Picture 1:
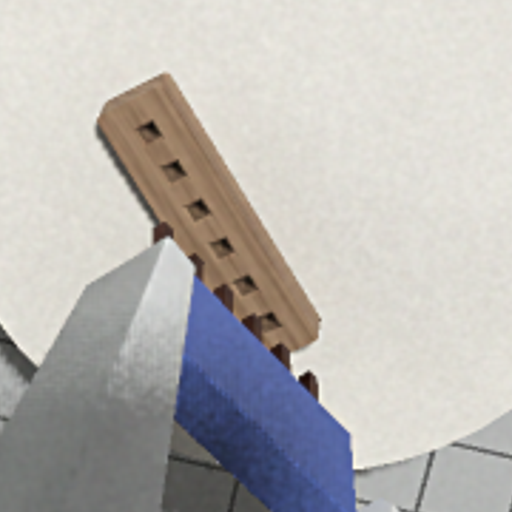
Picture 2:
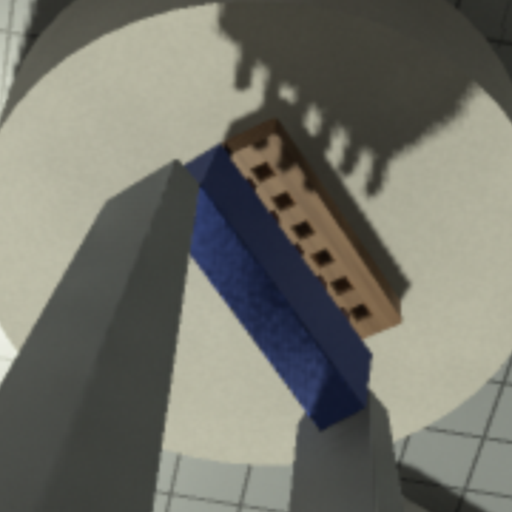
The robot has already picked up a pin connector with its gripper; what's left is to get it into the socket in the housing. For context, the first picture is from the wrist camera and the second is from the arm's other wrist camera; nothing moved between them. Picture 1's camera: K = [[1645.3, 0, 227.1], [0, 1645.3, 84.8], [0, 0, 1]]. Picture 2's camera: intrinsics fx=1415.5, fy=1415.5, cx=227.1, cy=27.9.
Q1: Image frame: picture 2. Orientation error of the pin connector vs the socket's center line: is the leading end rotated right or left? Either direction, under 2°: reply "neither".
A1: right
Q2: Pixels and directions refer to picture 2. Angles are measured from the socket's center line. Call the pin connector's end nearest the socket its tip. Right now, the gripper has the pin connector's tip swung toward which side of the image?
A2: Right
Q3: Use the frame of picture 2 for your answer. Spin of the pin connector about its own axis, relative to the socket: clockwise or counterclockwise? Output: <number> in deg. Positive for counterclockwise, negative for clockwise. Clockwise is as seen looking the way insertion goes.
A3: 6
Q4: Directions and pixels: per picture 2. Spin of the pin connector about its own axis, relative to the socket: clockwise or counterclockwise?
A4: counterclockwise
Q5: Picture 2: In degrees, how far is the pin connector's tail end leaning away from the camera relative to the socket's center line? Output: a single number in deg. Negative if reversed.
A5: -12
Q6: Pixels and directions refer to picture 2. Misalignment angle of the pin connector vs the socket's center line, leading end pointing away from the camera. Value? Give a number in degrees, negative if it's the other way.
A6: 12
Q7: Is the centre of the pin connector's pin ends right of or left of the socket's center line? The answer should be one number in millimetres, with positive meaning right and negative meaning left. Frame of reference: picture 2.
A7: -4
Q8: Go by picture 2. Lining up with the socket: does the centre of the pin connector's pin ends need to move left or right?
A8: right
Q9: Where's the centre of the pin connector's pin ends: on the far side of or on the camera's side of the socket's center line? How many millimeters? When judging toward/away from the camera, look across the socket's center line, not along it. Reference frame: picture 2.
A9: camera's side, 6 mm
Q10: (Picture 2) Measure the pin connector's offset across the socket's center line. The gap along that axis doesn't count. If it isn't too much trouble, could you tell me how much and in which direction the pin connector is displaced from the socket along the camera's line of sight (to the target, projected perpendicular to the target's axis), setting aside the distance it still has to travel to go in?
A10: 6 mm toward the camera
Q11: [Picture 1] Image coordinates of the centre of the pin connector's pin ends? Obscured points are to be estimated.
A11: (237, 305)
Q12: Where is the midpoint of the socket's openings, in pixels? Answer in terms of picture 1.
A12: (209, 231)
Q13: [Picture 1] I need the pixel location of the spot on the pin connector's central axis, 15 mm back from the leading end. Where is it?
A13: (237, 408)
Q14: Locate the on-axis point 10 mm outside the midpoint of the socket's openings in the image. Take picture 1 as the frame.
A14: (196, 275)
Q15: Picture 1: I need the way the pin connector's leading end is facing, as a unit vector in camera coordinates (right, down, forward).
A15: [0.01, -0.55, 0.83]
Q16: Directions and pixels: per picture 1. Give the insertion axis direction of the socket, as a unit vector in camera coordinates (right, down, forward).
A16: [0.12, -0.37, 0.92]
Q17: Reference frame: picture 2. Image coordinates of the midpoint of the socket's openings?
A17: (313, 244)
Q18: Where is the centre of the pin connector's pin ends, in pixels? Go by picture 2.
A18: (284, 233)
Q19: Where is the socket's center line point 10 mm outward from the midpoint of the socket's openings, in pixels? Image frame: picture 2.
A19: (313, 294)
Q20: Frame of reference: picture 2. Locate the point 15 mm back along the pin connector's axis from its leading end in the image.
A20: (267, 290)
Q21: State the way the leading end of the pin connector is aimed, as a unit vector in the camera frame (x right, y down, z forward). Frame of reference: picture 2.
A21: [0.16, -0.29, 0.94]
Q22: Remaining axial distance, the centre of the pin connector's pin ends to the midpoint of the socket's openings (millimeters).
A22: 5 mm
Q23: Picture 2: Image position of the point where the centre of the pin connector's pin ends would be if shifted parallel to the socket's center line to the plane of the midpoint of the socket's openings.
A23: (284, 206)
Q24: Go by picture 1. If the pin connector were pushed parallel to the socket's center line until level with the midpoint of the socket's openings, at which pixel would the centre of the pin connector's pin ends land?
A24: (243, 280)
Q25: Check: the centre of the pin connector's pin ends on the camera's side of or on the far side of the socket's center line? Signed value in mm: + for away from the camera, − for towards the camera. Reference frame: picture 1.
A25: 5
